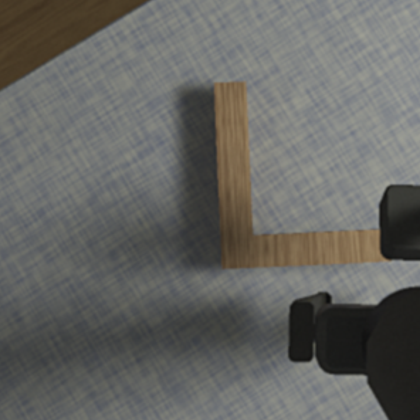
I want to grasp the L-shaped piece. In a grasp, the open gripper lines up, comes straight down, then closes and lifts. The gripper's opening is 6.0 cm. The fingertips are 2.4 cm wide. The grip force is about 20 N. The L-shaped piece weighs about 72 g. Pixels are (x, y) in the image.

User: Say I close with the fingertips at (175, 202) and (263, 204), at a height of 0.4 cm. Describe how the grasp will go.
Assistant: It's held firmly, and lifts cleanly.
